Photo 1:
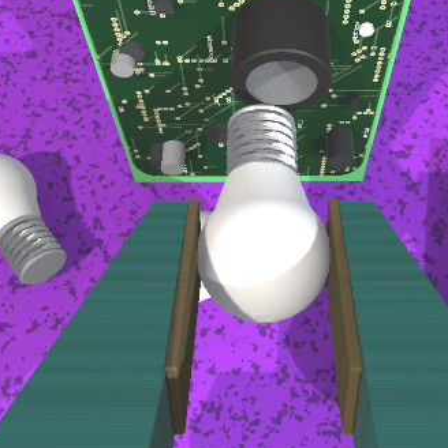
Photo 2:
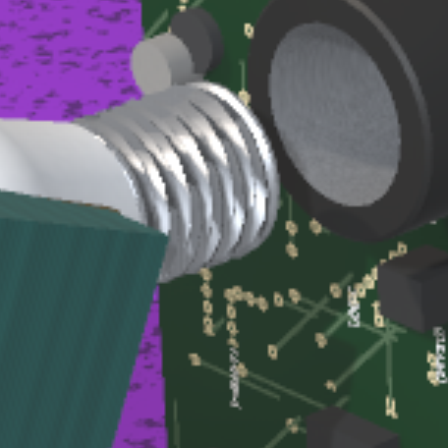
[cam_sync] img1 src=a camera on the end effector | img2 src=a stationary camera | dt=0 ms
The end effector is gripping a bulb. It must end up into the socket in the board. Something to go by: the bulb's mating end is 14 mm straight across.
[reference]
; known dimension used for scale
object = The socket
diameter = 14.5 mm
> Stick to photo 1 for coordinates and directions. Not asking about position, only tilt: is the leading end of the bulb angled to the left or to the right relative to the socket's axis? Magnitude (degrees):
Left, 1°

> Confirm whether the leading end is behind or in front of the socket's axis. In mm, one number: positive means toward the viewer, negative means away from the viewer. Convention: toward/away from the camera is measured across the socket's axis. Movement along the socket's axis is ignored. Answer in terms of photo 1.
-2.9

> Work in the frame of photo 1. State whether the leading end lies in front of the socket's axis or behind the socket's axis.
Behind
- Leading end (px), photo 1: [261, 123]
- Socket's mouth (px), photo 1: [281, 83]
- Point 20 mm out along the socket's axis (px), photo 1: [283, 168]
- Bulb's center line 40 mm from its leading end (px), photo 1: [264, 312]
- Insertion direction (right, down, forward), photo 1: [-0.01, -0.87, 0.49]
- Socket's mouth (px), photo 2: [333, 114]
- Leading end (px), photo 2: [222, 166]
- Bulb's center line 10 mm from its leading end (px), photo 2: [122, 200]
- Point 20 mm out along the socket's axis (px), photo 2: [132, 192]
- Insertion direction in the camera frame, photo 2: [0.77, -0.27, 0.58]
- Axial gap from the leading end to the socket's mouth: 7.8 mm
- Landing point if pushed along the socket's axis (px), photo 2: [298, 136]
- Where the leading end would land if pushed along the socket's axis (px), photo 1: [261, 92]

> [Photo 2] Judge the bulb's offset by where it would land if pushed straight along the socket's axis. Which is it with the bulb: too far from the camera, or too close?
Too far from the camera, 5.1 mm.

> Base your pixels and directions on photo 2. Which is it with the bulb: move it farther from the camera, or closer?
Move it closer to the camera, 5.1 mm.
